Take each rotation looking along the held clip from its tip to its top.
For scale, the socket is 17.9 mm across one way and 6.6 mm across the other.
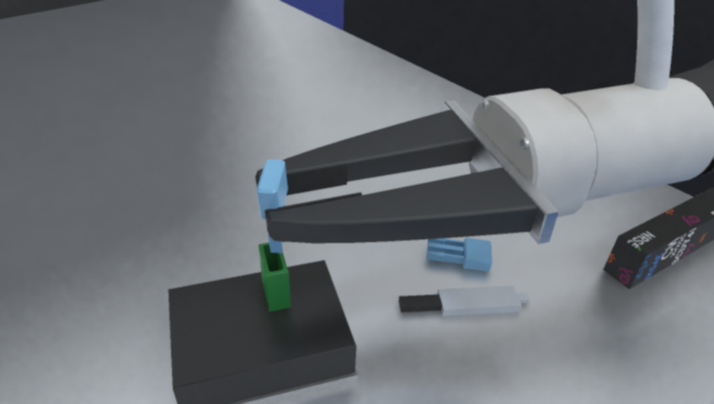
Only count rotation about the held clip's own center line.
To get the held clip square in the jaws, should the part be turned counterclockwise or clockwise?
clockwise
